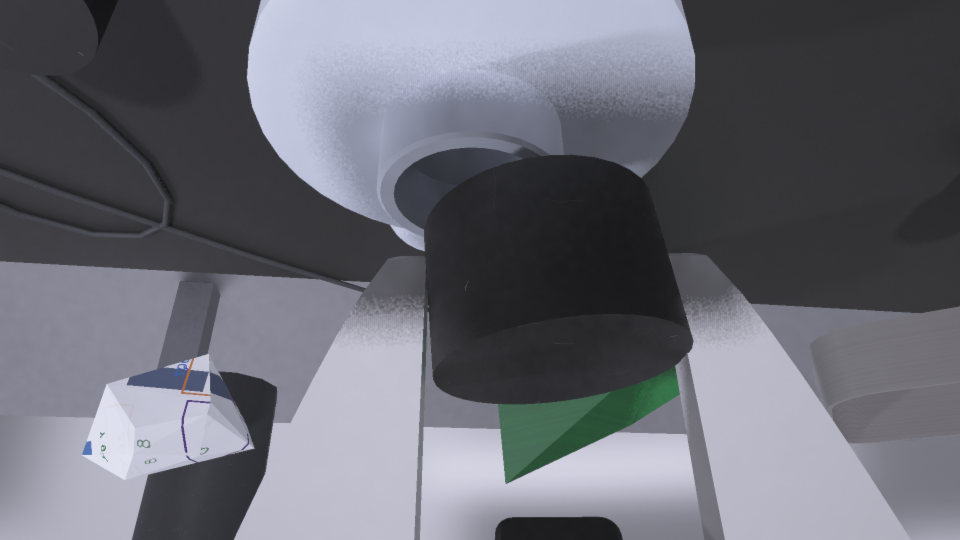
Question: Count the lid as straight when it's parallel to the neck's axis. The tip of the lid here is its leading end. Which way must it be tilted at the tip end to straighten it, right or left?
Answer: right
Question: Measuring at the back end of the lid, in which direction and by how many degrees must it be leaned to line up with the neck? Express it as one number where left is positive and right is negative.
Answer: +5°
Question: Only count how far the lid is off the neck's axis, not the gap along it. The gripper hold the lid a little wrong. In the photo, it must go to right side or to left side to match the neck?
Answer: Left side
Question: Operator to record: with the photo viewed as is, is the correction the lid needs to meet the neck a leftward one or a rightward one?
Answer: Leftward
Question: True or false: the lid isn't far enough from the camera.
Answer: False
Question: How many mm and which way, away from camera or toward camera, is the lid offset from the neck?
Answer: 3.4 mm away from the camera.
